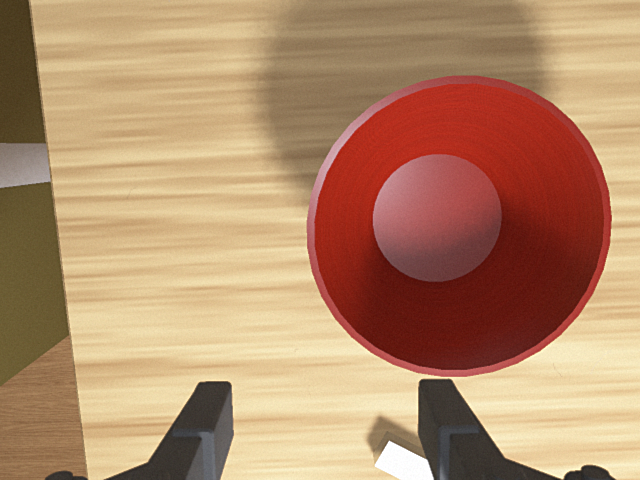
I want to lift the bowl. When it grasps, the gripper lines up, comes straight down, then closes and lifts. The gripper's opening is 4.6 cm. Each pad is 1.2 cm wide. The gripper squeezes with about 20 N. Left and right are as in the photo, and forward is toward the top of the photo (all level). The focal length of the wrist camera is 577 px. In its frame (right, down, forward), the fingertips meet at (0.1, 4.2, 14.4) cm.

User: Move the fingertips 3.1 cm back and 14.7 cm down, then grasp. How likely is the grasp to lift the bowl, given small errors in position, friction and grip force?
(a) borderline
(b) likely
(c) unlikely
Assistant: c

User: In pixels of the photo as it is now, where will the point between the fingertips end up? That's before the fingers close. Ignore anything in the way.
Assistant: (323, 336)

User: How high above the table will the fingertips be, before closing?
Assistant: 3.2 cm

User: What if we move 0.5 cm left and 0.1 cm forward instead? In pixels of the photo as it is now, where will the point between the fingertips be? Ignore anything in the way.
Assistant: (303, 404)

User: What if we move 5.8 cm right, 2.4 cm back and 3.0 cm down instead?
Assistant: (514, 440)

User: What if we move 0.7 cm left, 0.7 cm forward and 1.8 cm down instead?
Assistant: (300, 354)
